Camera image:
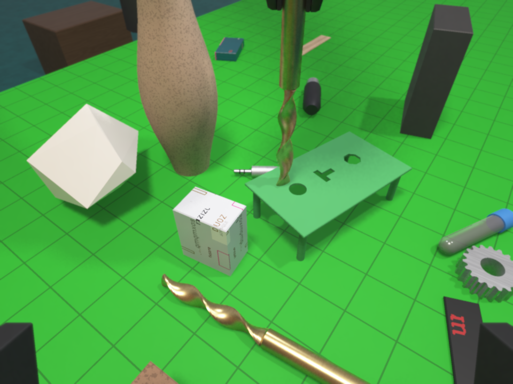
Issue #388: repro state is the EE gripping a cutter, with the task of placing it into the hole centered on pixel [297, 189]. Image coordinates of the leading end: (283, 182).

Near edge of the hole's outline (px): (297, 195)
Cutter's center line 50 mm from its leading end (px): (287, 113)
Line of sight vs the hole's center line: 48°
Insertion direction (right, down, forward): [0.00, 0.73, 0.68]
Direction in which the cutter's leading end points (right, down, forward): [0.00, 0.73, 0.68]
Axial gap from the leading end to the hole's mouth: 0 mm
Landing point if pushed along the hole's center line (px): (283, 182)
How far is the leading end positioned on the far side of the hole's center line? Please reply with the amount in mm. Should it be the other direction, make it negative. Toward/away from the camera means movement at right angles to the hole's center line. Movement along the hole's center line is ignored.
5
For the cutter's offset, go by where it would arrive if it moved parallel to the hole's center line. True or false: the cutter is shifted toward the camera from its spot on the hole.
False
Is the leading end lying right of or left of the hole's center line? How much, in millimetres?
Left, 9 mm
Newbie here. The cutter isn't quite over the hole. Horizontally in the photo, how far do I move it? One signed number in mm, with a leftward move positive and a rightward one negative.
-9 mm
